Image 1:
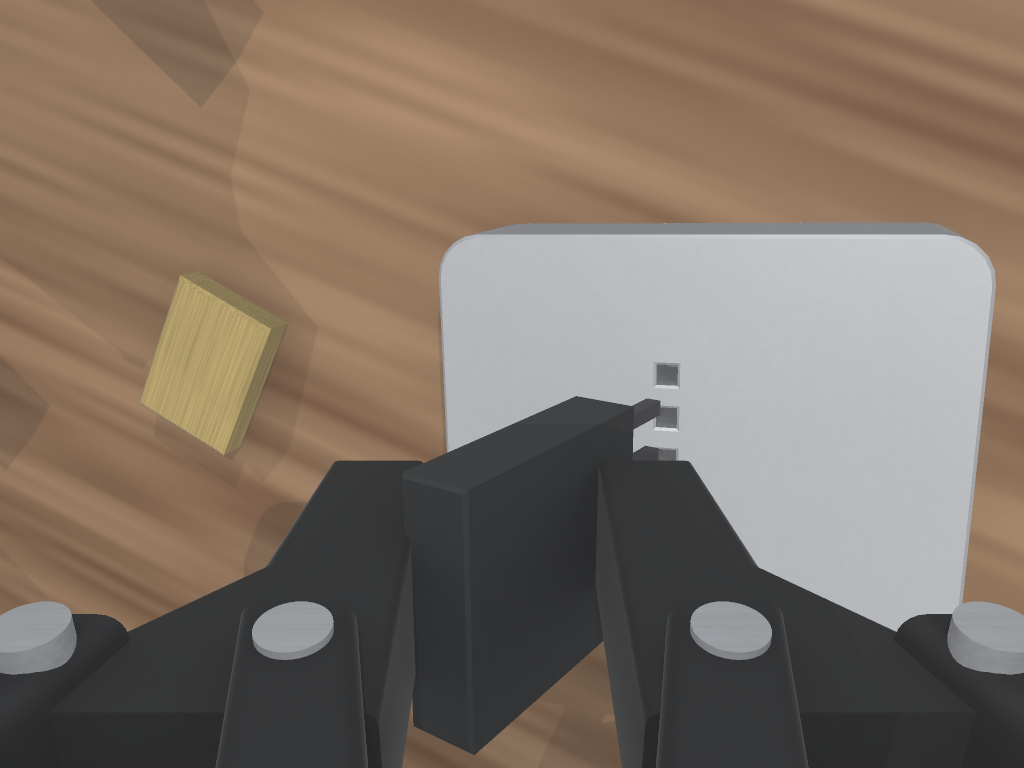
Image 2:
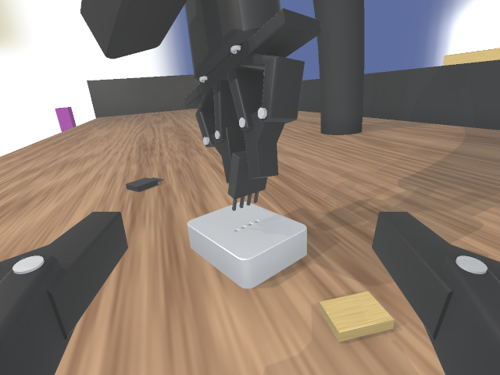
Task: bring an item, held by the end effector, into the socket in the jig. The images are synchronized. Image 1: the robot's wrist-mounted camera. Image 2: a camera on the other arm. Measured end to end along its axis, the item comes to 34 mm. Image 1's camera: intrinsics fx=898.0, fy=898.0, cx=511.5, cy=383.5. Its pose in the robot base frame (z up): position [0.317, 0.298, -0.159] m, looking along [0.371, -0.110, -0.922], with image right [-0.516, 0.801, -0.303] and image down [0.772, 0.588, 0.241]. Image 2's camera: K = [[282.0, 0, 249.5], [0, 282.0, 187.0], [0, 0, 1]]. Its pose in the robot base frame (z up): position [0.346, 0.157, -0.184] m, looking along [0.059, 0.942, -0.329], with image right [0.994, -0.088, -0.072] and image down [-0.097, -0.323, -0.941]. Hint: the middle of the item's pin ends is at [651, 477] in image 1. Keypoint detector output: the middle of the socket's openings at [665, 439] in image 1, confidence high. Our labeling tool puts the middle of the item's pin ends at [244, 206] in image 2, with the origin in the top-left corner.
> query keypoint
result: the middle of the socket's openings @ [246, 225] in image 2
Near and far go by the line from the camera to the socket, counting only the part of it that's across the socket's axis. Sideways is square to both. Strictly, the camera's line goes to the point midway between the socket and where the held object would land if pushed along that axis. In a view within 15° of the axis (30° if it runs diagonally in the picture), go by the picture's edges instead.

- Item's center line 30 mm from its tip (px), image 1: [472, 594]
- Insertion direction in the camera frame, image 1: [0.30, -0.24, 0.92]
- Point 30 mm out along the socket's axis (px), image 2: [242, 176]
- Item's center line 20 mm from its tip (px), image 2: [249, 175]
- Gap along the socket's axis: 12 mm
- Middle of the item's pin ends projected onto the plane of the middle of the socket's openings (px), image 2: [246, 225]
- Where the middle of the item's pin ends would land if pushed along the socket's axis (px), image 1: [667, 441]
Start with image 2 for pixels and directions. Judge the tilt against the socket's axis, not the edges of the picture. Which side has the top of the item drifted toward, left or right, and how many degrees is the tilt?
Right, 11°
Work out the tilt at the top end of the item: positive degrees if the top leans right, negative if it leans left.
+11°
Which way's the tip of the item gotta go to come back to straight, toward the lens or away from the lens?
Toward
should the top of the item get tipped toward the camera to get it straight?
no
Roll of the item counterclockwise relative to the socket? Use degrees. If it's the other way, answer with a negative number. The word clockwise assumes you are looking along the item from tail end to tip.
-1
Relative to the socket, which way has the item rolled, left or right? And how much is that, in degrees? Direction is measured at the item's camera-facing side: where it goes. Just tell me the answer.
Left, 1 deg
